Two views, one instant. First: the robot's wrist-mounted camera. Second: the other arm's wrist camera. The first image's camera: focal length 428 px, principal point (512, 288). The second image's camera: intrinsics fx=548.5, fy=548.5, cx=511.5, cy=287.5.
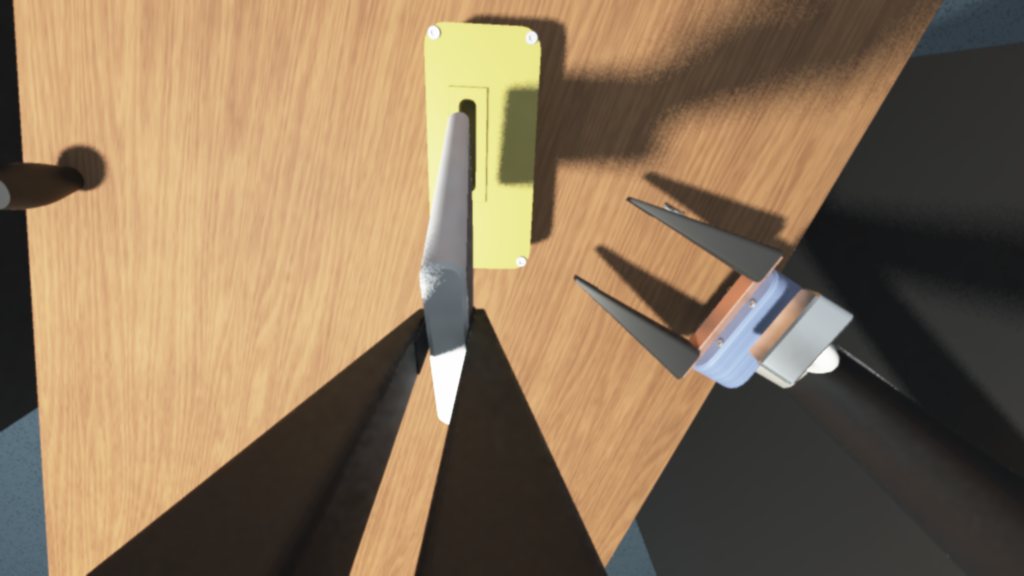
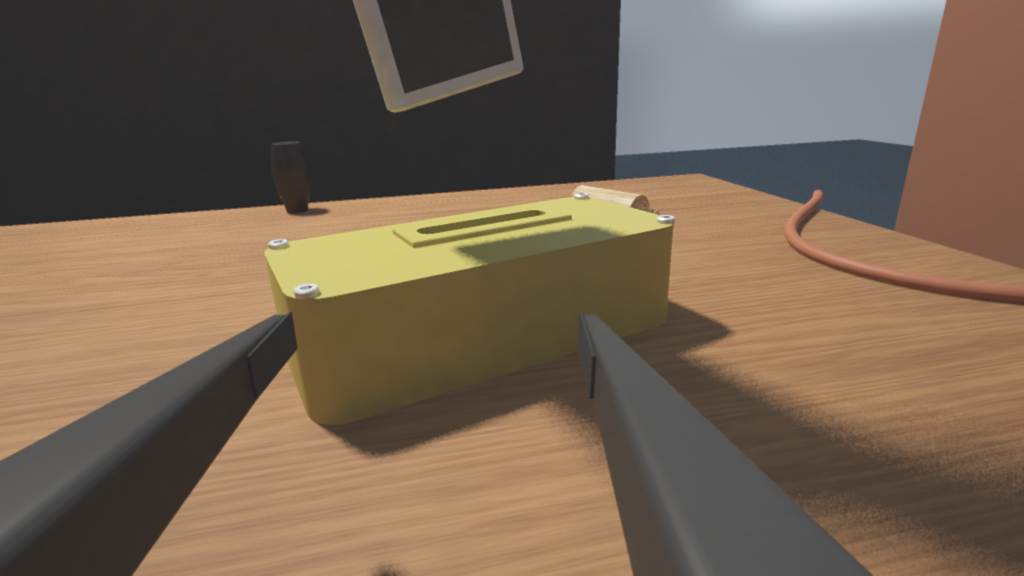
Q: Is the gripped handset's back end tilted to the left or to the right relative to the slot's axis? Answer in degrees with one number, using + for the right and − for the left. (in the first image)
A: 1
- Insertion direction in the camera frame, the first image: [-0.06, -0.37, 0.92]
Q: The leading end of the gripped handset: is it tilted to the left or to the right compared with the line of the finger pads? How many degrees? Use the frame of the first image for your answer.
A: Left, 4°
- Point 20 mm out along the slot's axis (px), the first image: (466, 149)
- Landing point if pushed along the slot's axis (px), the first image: (465, 158)
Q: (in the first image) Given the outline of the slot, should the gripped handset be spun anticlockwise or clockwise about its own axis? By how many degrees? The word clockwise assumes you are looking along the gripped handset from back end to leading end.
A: Clockwise, 2°
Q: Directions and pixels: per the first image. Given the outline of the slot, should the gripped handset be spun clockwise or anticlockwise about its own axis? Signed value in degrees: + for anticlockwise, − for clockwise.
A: -2
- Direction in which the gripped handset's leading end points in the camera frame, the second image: [0.21, 0.86, 0.47]
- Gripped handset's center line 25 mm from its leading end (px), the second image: (439, 12)
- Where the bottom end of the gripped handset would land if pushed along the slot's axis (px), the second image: (467, 222)
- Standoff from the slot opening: 47 mm
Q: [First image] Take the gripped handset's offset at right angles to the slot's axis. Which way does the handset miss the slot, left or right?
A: left
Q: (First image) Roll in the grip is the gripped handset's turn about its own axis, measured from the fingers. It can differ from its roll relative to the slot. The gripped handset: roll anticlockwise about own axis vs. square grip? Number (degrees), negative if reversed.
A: -1
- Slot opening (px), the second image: (484, 221)
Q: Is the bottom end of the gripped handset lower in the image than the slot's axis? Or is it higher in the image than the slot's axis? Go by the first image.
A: Lower
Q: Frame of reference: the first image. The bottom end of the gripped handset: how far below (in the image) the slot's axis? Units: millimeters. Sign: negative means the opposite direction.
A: 6
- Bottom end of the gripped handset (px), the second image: (459, 91)
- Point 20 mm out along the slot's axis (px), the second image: (481, 168)
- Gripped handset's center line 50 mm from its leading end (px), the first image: (459, 208)
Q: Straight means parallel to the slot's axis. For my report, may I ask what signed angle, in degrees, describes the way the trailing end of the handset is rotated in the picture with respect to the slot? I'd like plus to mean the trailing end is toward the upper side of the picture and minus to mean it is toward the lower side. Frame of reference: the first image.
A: -13°
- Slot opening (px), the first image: (467, 147)
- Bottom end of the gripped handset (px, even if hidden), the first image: (461, 167)
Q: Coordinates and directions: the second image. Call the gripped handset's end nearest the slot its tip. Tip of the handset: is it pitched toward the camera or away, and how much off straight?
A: Away, 7°
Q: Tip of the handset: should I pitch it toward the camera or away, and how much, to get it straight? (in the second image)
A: Toward, 7°
